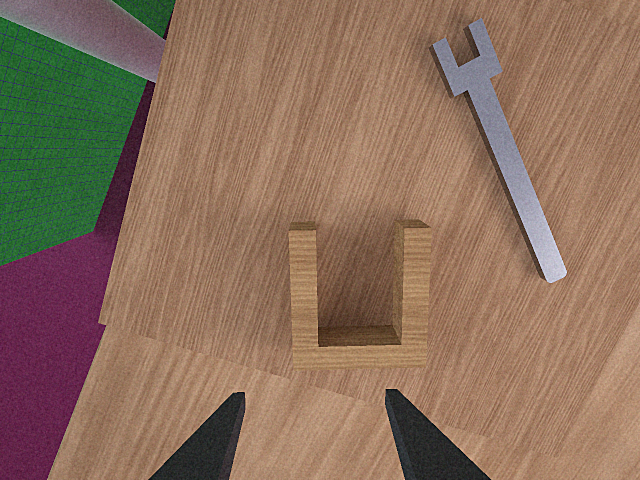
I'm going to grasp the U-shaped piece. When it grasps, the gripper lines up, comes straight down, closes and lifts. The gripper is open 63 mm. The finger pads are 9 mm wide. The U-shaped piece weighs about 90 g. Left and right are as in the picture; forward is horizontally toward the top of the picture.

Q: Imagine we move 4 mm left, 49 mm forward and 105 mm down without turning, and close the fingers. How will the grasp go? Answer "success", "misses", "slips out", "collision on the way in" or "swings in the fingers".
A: success

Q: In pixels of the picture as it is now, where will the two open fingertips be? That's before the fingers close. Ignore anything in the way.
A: [261, 242] and [355, 240]

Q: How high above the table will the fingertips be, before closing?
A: 23 mm
